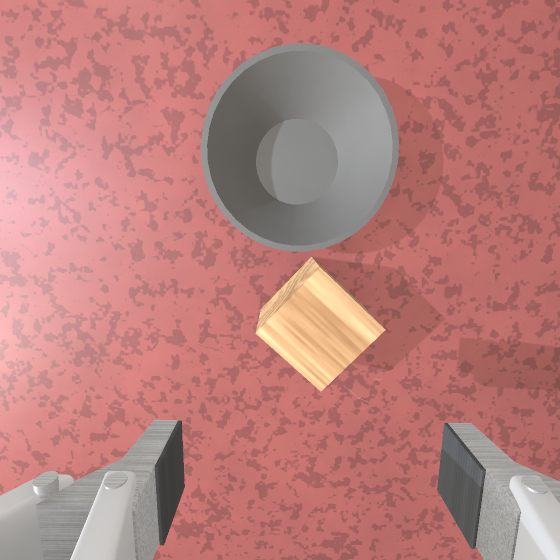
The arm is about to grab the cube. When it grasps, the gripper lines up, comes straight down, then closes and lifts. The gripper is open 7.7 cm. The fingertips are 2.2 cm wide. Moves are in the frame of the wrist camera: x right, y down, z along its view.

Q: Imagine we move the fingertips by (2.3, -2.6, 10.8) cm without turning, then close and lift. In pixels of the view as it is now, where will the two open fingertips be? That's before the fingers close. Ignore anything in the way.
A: (271, 321) and (395, 323)

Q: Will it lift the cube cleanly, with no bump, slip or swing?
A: No
